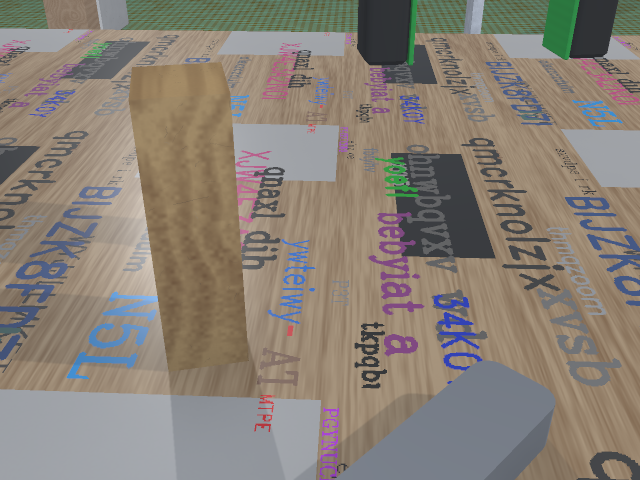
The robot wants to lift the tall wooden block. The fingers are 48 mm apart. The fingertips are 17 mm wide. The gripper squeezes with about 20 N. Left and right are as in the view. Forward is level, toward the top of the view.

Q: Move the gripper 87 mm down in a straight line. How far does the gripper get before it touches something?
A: About 83 mm
